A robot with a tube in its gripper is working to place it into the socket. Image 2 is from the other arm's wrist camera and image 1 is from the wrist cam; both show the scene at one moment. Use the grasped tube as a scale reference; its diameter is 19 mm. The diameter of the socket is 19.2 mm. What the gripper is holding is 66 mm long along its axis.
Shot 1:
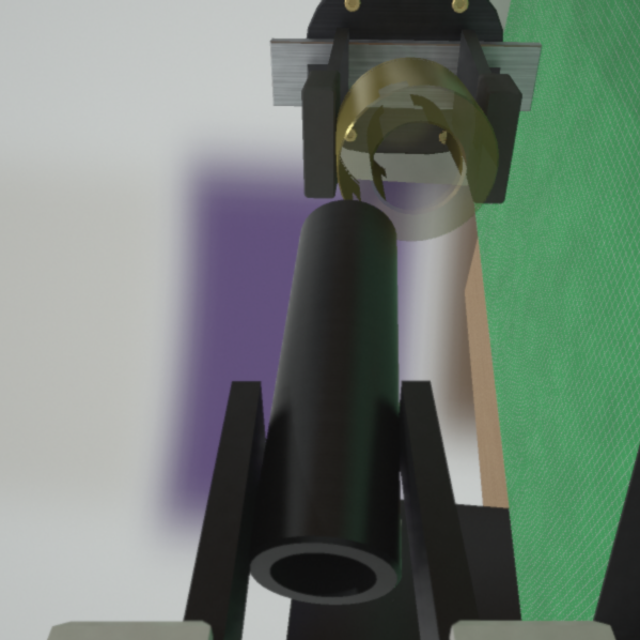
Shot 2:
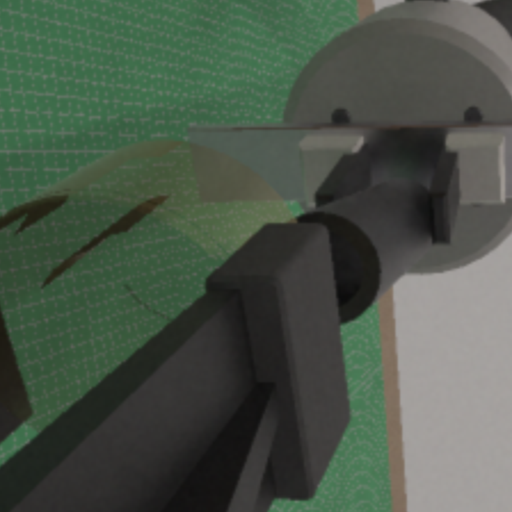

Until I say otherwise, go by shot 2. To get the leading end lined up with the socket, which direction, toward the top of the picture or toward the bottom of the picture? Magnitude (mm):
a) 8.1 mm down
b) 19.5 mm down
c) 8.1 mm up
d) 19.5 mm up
c
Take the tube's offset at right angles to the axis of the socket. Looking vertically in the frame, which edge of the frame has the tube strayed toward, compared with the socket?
The bottom edge
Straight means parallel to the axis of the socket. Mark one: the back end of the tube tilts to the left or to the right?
right
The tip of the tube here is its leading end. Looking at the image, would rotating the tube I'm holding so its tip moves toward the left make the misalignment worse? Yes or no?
Yes
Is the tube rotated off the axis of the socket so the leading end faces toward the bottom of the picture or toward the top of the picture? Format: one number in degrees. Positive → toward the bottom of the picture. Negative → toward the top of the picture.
-10.7
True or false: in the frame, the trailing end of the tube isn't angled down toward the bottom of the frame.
False
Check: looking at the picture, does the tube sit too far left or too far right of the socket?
Too far right
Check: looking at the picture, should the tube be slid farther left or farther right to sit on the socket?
Farther left
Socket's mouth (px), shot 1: (417, 169)
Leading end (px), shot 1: (348, 240)
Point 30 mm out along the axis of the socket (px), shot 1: (437, 234)
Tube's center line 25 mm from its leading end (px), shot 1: (341, 332)
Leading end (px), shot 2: (323, 270)
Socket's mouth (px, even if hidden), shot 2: (187, 259)
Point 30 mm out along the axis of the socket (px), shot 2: (246, 198)
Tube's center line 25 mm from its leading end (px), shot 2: (360, 246)
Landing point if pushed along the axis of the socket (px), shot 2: (300, 310)
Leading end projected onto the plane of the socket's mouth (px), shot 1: (346, 206)
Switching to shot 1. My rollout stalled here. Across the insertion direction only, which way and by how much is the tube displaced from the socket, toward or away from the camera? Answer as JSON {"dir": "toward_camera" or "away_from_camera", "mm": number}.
{"dir": "away_from_camera", "mm": 5.0}
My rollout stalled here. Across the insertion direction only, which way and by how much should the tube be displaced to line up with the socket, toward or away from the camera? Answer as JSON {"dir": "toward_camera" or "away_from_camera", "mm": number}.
{"dir": "toward_camera", "mm": 5.0}
